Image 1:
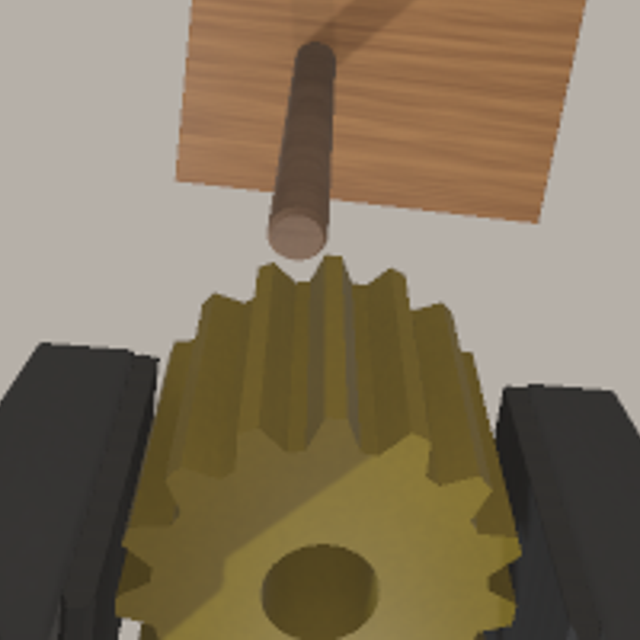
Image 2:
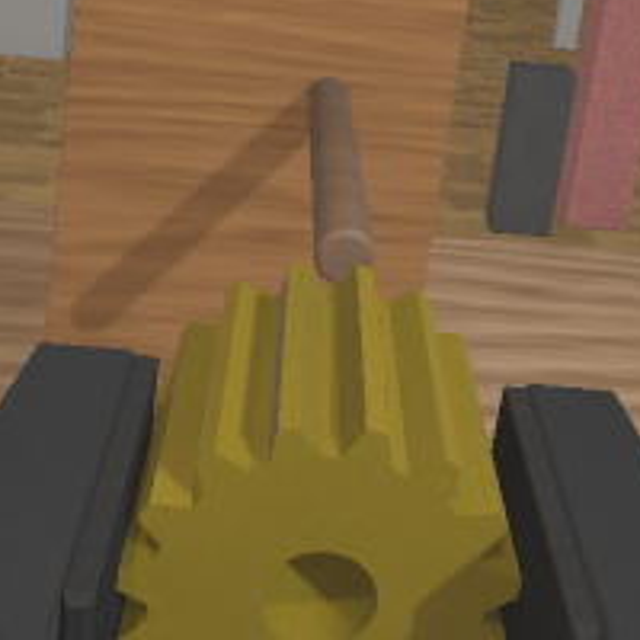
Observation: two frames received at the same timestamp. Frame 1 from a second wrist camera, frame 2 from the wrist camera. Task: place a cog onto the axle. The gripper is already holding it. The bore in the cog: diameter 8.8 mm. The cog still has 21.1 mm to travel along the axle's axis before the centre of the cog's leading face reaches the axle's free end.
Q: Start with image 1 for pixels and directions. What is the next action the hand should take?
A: Swing the cog's back end 3° away from the camera, pivoting on its leading end. Shift the cog 4 mm left. Then slide it straight on.
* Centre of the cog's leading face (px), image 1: (321, 395)
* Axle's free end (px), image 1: (297, 237)
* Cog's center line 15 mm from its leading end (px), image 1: (320, 568)
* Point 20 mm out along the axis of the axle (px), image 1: (282, 381)
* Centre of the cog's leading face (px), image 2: (319, 401)
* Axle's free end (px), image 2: (344, 259)
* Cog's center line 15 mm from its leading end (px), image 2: (318, 575)
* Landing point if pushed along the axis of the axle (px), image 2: (314, 258)
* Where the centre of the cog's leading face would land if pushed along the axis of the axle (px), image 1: (328, 240)
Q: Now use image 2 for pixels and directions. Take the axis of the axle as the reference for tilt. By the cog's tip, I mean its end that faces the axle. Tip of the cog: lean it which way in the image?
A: Left
